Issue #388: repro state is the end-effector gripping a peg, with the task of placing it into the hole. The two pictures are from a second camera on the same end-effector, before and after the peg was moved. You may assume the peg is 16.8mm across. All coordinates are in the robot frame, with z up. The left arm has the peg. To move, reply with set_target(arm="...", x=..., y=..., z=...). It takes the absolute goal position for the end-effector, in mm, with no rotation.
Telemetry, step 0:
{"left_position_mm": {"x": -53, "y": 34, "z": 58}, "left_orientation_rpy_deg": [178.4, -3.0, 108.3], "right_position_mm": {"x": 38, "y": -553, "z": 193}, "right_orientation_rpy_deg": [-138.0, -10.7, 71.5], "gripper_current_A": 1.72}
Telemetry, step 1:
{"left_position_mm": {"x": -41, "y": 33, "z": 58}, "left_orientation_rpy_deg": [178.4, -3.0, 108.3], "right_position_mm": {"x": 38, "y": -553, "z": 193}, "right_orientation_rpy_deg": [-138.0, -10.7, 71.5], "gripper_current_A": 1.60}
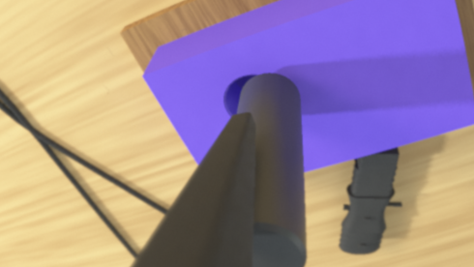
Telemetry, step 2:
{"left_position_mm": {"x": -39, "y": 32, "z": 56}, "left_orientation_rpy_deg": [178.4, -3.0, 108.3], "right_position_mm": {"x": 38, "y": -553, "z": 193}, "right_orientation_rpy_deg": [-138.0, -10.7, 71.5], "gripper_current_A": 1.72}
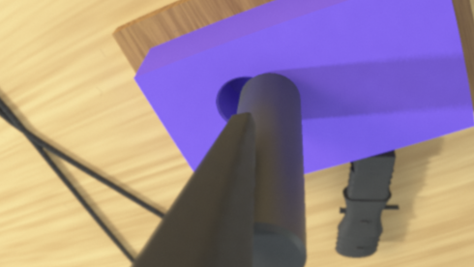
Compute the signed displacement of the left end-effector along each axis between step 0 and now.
{"x": 14, "y": -2, "z": -2}

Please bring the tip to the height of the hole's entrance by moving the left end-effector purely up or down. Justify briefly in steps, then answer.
Now at {"x": -39, "y": 32, "z": 56}
Move by {"x": 0, "y": 0, "z": -1}
x: -39 + 0 = -39
y: 32 + 0 = 32
z: 56 - 1 = 55
Final answer: set_target(arm="left", x=-39, y=32, z=55)

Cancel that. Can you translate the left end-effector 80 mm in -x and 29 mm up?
set_target(arm="left", x=-119, y=32, z=85)
